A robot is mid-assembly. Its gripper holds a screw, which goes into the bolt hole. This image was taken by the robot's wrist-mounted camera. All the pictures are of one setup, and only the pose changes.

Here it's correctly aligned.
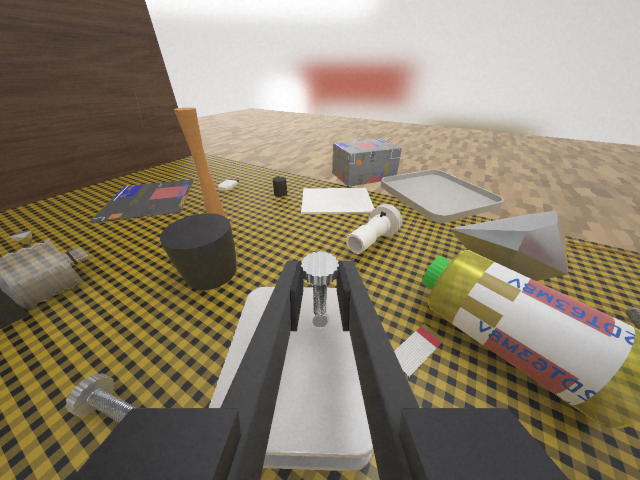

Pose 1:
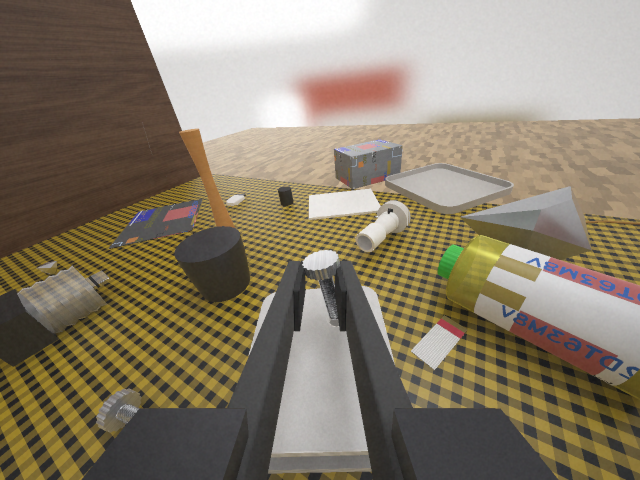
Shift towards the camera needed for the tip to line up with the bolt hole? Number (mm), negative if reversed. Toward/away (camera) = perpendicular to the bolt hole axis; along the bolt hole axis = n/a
-3.9
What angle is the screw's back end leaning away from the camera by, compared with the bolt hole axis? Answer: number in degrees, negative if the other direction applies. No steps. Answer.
7.8
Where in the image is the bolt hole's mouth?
[336, 318]
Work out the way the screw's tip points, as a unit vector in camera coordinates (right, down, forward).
[0.23, 0.87, 0.43]

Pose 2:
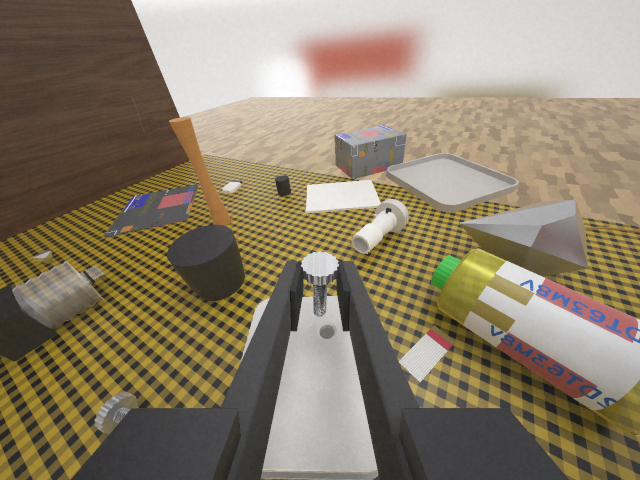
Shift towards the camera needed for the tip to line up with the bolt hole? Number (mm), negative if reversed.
4.8
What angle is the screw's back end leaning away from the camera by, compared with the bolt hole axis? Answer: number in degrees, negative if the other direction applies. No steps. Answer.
2.8
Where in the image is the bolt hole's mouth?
[326, 330]
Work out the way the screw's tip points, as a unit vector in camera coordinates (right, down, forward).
[0.00, 0.81, 0.59]

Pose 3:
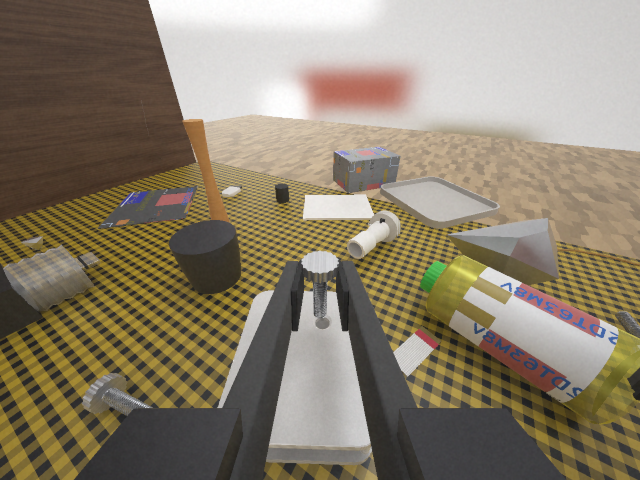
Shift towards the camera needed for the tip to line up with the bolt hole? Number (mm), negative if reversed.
-6.0
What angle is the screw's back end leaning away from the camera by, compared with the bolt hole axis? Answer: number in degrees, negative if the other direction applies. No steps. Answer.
3.3
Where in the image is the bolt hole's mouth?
[322, 321]
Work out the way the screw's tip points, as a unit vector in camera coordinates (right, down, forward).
[0.00, 0.85, 0.52]

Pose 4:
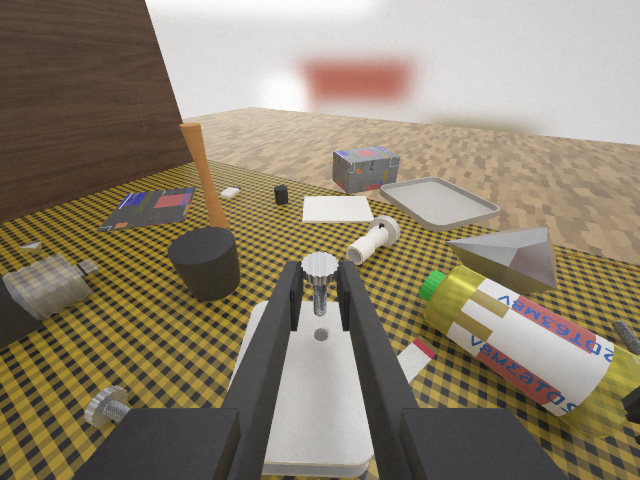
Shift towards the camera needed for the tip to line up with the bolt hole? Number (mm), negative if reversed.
0.3
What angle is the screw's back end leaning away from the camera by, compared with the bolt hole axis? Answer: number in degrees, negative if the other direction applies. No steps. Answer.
0.1
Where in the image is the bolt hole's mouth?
[320, 333]
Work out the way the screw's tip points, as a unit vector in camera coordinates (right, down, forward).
[0.00, 0.81, 0.59]

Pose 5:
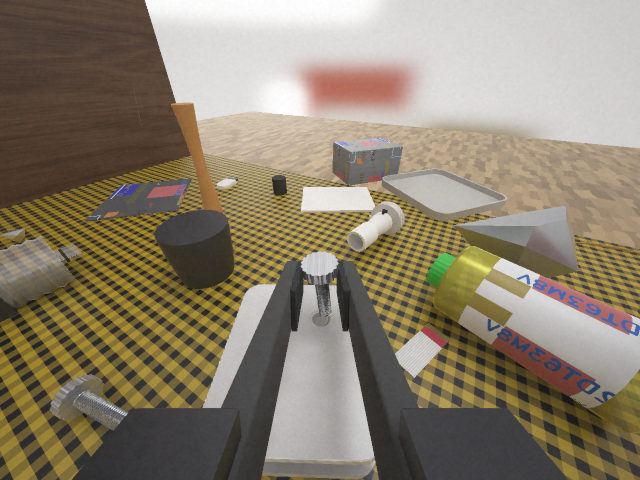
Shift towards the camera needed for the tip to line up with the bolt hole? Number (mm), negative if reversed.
3.1
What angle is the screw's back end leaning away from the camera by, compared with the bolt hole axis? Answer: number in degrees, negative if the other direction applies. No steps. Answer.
0.3
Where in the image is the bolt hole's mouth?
[320, 317]
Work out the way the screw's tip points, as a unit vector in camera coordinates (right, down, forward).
[0.09, 0.82, 0.57]

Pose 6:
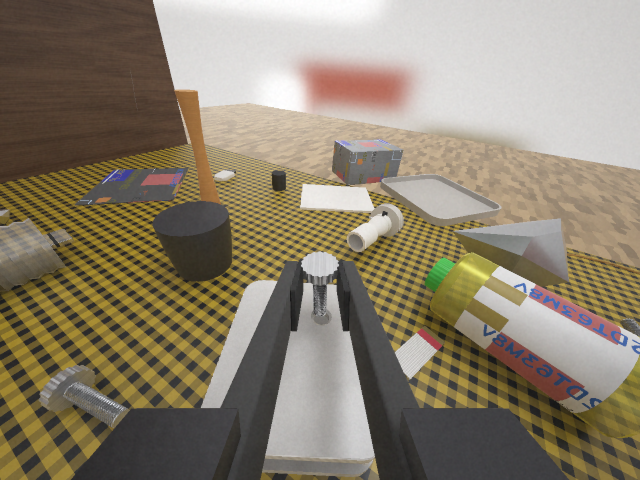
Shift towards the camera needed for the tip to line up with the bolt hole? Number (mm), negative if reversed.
2.8
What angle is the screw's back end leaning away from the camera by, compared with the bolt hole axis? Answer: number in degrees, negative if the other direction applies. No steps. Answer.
-0.5
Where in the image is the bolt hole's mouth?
[321, 316]
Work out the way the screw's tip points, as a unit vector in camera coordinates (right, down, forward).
[0.00, 0.81, 0.59]

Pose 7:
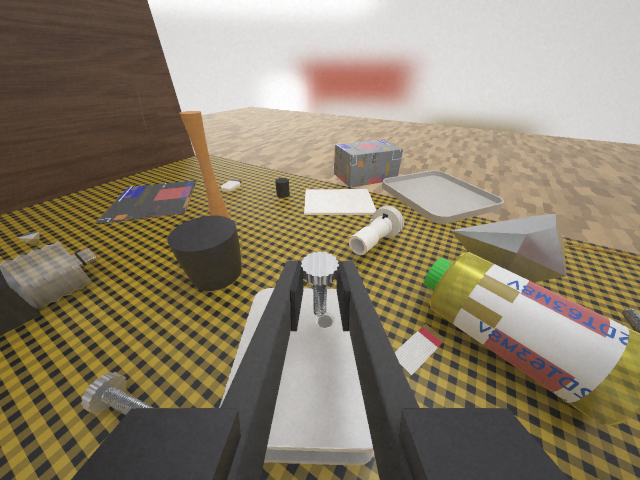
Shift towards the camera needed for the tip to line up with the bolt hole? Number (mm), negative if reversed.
-2.7
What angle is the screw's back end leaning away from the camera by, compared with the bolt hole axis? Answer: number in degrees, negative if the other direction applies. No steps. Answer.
0.3
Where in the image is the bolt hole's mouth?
[325, 319]
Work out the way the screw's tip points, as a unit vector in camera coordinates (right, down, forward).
[0.00, 0.81, 0.59]
